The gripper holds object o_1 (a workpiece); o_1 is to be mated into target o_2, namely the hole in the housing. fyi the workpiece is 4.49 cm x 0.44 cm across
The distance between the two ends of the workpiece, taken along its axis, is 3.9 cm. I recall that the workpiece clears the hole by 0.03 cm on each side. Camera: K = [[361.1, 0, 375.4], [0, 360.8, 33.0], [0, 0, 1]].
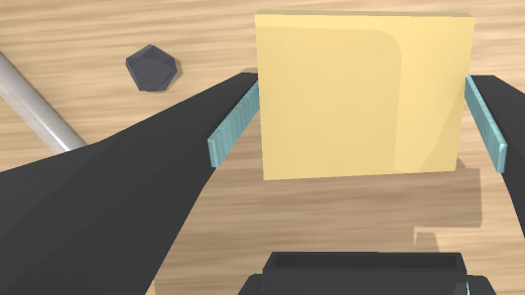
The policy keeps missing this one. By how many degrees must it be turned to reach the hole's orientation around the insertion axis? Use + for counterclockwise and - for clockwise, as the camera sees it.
-10°
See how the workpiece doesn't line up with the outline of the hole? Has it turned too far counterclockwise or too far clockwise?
counterclockwise
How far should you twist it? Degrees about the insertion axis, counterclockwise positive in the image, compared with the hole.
-10
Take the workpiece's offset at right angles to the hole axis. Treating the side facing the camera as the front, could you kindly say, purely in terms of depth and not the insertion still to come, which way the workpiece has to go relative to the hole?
Toward the back
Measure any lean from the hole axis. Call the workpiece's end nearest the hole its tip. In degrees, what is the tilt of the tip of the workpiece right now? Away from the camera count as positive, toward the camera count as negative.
+18°
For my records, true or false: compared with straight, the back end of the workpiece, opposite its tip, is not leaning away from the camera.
True
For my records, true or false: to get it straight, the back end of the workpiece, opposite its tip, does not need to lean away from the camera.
False
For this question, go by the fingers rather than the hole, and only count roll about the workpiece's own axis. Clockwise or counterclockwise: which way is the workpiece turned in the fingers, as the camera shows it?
counterclockwise
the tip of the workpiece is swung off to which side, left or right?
left
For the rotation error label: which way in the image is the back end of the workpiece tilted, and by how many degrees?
Right, 3°
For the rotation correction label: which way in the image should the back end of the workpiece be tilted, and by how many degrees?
Left, 3°
